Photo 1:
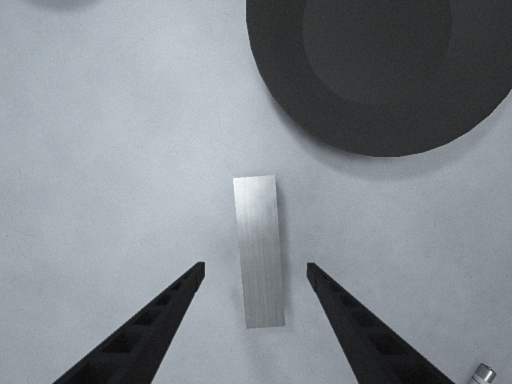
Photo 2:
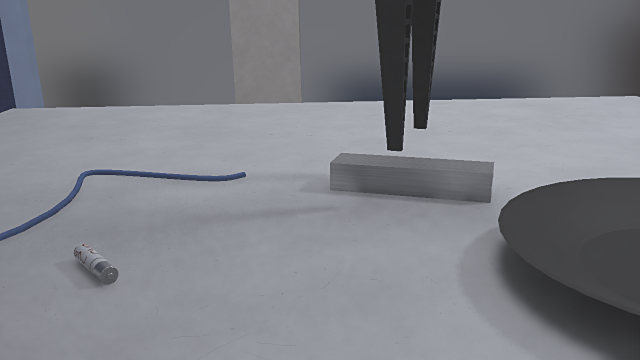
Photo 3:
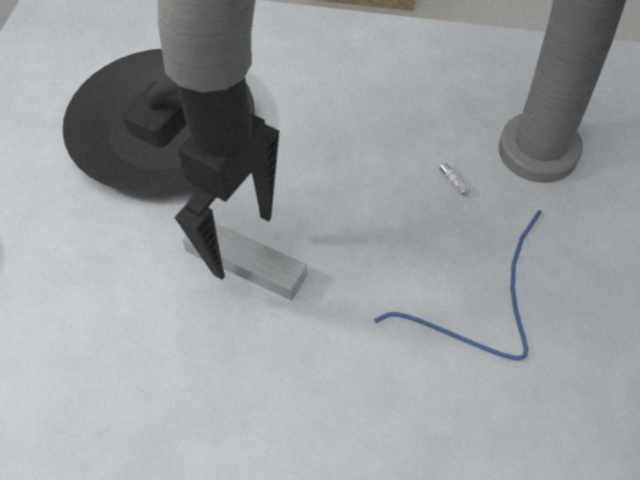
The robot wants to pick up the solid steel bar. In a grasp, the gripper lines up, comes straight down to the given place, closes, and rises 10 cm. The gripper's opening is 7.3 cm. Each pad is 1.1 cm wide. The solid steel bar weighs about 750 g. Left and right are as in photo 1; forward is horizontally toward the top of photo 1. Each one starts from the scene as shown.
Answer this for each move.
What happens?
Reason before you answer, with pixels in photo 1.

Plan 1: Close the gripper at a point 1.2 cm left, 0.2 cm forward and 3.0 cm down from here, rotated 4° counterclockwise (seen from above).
Open fingertips: (200, 252) and (283, 247)
Their height above the table: 1.1 cm
Way in: clear.
The fingers overlap it by 1.2 cm from their tips.
Width at the pads: 3.3 cm
Once gripped, the pads press on it head-on.
Weight: about 750 g
Center of mass: (259, 249), 0.1 cm horizontally from the middle of where it's gripped
The pads can hold that.
Answer: It's held firmly, and lifts cleanly.

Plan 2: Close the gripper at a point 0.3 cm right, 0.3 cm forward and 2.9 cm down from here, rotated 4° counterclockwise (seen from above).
Open fingertips: (217, 252) and (301, 248)
Their height above the table: 1.2 cm
Way in: clear.
The fingers overlap it by 1.1 cm from their tips.
Width at the pads: 3.2 cm
Once gripped, the pads press on it head-on.
Weight: about 750 g
Center of mass: (259, 249), 0.1 cm horizontally from the middle of where it's gripped
The pads can hold that.
Answer: It's held firmly, and lifts cleanly.

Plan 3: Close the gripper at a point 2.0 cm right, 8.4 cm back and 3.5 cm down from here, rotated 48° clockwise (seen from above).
Open fingertips: (251, 311) and (303, 367)
Their height above the table: 0.7 cm
Way in: a finger hits the solid steel bar at (246, 327).
Answer: A finger hits the solid steel bar on the way in.

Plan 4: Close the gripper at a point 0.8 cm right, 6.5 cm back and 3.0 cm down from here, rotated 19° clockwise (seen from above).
Open fingertips: (225, 311) and (303, 336)
Their height above the table: 1.2 cm
Way in: clear.
The fingers overlap it by 1.1 cm from their tips.
They meet a corner or a slope.
That's too steep for friction to hold.
Answer: It slips out as the fingers close.

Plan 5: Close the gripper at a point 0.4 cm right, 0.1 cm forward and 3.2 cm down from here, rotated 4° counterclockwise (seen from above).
Open fingertips: (219, 253) and (301, 248)
Their height above the table: 1.0 cm
Way in: clear.
The fingers overlap it by 1.3 cm from their tips.
Width at the pads: 3.3 cm
Once gripped, the pads press on it head-on.
Weight: about 750 g
Center of mass: (259, 249), 0.3 cm horizontally from the middle of where it's gripped
The pads can hold that.
Answer: It's held firmly, and lifts cleanly.

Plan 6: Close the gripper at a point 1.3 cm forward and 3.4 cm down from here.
Open fingertips: (214, 236) and (297, 237)
Their height above the table: 0.8 cm
Way in: clear.
The fingers overlap it by 1.5 cm from their tips.
Width at the pads: 3.3 cm
Once gripped, the pads press on it about 5° from head-on.
Weight: about 750 g
Center of mass: (259, 249), 1.0 cm horizontally from the middle of where it's gripped
The pads can hold that.
Answer: It's held firmly, and lifts cleanly.

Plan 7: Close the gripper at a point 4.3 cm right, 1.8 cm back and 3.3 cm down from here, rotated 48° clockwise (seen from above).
Open fingertips: (277, 241) and (330, 301)
Their height above the table: 0.9 cm
Way in: a finger hits the solid steel bar at (273, 250).
Answer: A finger hits the solid steel bar on the way in.

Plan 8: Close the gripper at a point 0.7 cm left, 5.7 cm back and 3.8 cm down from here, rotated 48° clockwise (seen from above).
Open fingertips: (221, 280) and (273, 337)
Their height above the table: 0.4 cm
Way in: clear.
The fingers overlap it by 1.9 cm from their tips.
They only catch its edge, so the first finger pushes it aside.
Answer: A finger catches its edge, and pushes it aside.
